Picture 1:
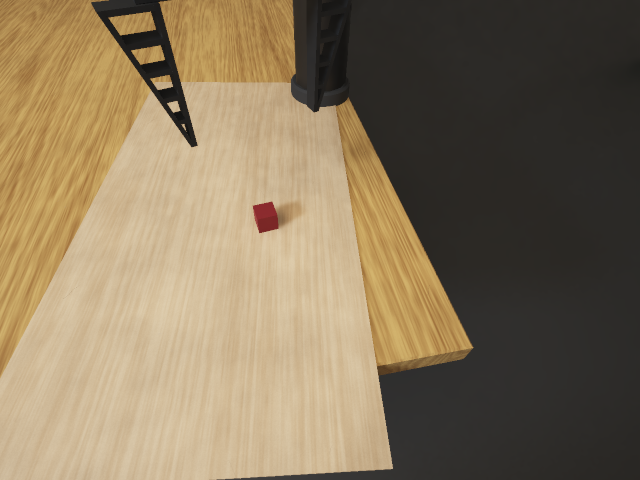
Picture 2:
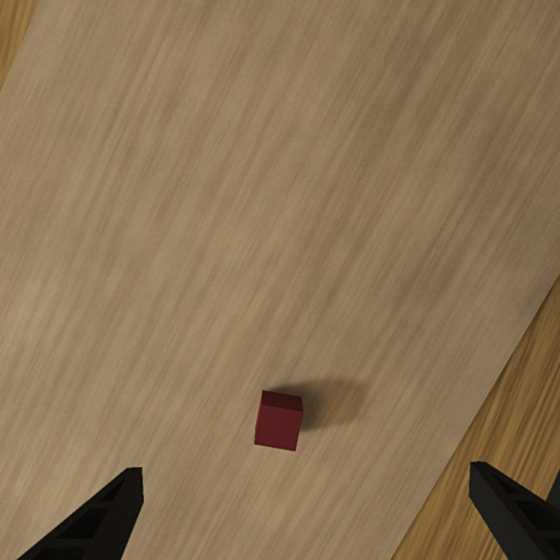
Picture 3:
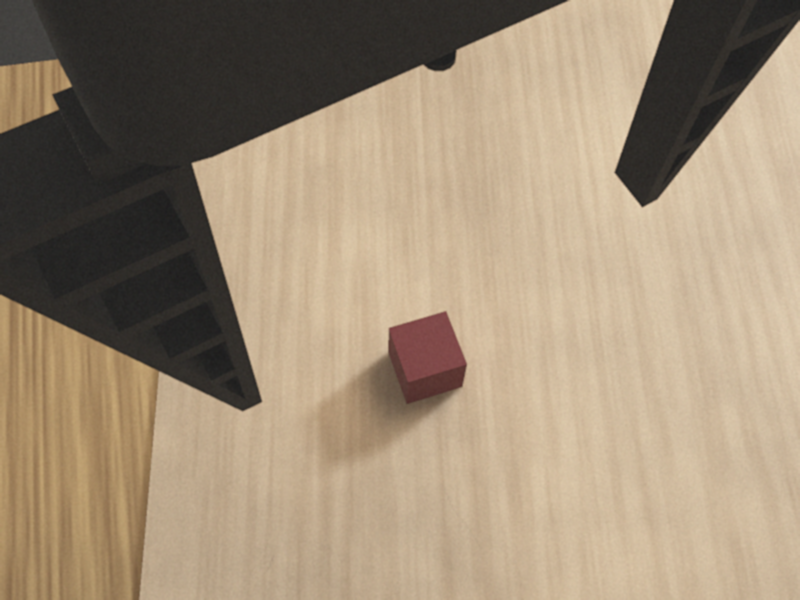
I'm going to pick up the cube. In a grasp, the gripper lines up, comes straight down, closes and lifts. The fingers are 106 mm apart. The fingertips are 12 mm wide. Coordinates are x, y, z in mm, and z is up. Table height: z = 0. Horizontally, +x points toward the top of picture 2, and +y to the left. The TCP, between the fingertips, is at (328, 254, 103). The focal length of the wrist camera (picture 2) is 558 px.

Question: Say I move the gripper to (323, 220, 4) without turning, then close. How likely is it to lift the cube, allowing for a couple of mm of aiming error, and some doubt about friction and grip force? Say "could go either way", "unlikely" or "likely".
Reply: unlikely
